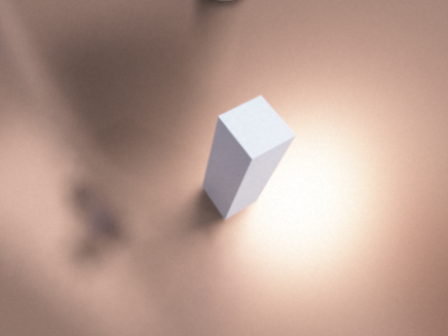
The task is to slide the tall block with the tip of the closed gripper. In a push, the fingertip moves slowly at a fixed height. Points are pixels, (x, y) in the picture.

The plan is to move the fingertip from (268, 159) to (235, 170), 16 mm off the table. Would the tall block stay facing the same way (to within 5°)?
No.
